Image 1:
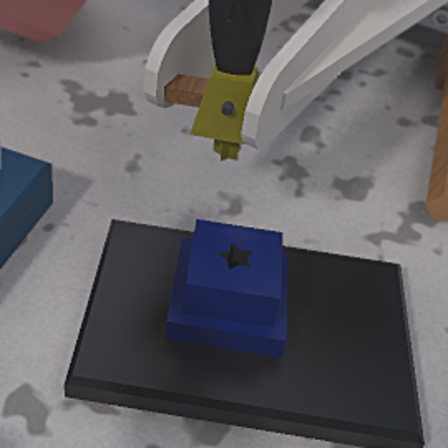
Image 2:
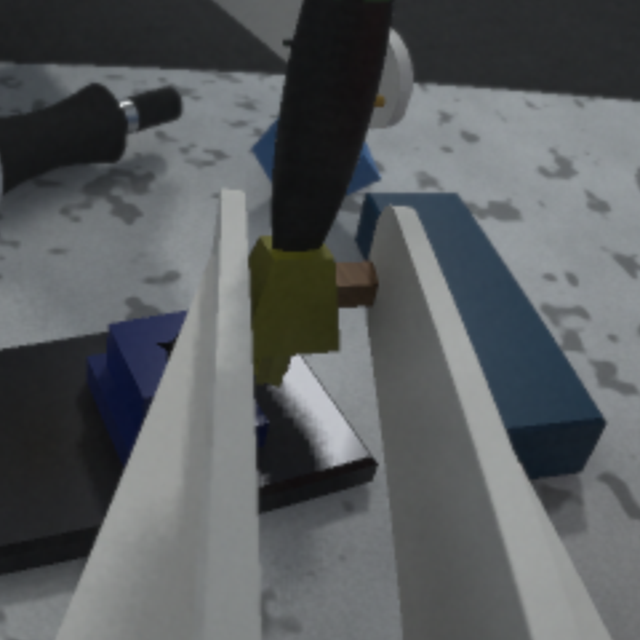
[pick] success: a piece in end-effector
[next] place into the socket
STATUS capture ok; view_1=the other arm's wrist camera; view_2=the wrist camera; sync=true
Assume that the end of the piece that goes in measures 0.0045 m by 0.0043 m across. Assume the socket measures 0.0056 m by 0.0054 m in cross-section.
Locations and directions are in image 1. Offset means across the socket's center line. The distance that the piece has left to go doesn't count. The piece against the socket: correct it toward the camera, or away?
toward the camera

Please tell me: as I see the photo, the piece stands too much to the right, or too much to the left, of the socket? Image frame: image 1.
Too much to the left

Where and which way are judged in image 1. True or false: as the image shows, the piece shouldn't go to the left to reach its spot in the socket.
True

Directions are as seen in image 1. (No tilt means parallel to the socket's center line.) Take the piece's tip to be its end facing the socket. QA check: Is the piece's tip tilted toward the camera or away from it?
The tip is tilted 1.9° away from the camera.

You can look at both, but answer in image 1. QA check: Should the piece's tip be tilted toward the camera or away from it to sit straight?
The tip should be tilted 1.9° toward the camera.

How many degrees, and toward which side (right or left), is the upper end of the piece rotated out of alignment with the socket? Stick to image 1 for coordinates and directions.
3.6° to the left

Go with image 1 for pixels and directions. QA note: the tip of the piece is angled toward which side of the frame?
Right
